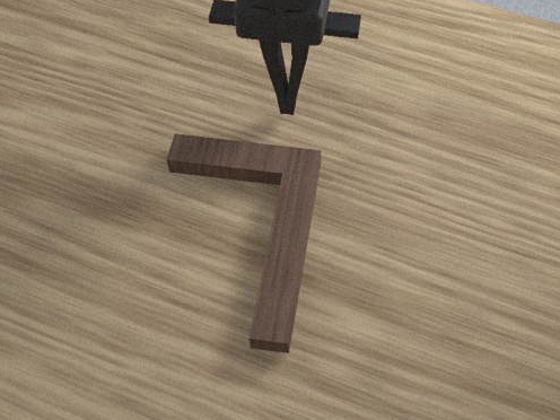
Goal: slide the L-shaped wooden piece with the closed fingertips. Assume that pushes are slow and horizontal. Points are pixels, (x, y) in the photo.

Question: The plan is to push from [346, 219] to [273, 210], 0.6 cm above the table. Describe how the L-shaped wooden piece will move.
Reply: It slides along with almost no turn.
